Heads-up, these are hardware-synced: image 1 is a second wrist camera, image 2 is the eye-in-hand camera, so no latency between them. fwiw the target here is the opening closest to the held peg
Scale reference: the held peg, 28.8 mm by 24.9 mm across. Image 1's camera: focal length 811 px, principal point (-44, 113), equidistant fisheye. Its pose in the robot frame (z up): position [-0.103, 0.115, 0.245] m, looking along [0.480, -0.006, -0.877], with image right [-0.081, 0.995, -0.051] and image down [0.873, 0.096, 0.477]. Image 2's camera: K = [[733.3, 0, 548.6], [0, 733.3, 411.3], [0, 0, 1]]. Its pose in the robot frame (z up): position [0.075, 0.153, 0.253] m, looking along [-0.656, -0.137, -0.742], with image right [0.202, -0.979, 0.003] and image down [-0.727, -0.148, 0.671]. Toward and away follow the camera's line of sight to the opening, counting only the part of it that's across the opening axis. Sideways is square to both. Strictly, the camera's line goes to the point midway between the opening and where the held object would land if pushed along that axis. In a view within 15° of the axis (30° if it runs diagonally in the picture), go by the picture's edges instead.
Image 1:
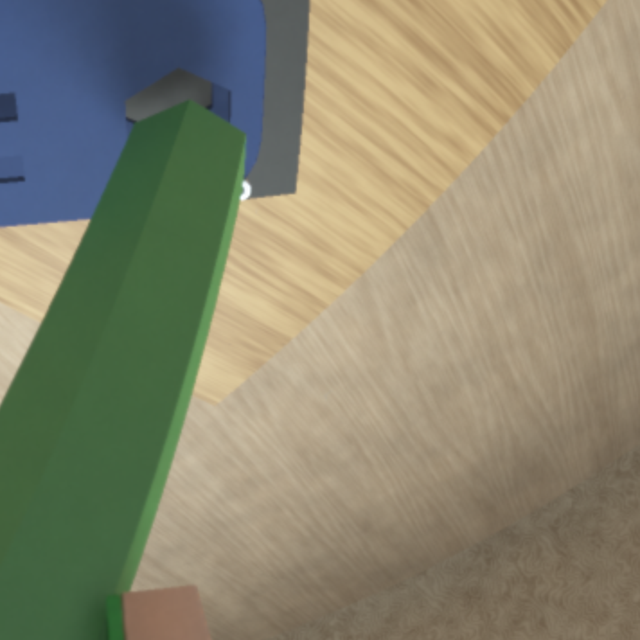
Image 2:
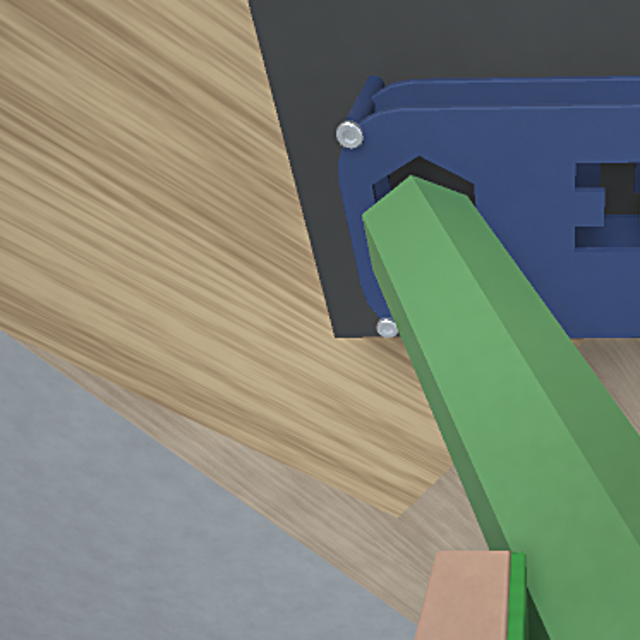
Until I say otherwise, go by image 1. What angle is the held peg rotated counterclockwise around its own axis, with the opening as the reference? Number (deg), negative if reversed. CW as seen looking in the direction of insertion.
0

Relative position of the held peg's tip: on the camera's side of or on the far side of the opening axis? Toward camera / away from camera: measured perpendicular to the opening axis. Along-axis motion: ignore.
far side

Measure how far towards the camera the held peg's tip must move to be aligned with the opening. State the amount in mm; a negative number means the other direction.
1

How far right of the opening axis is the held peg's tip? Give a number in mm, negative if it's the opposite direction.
0

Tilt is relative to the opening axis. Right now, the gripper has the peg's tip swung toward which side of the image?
Right
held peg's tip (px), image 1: (189, 155)
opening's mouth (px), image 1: (178, 123)
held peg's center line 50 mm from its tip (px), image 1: (136, 310)
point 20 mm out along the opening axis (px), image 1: (196, 169)
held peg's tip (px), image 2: (419, 233)
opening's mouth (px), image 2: (426, 211)
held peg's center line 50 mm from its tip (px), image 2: (482, 346)
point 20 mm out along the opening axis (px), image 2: (416, 251)
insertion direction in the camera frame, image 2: [0.00, -0.67, 0.74]
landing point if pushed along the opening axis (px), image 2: (426, 207)
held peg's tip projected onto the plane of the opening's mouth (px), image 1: (178, 126)
